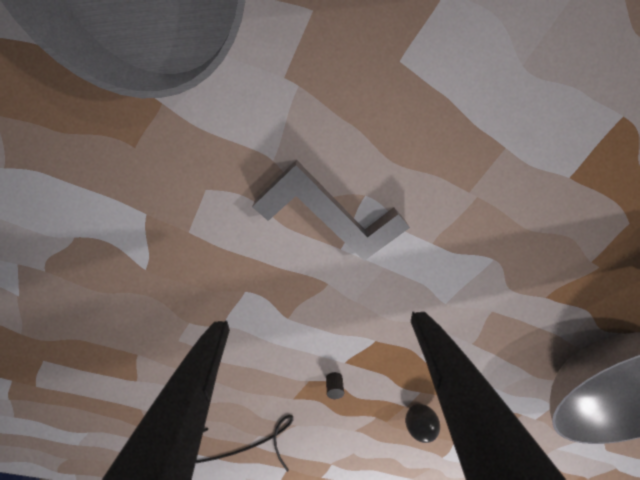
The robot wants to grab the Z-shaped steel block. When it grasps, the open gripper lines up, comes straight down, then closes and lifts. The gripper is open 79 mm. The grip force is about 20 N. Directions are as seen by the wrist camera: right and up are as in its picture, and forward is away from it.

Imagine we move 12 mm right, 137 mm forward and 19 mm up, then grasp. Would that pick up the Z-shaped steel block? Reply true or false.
false
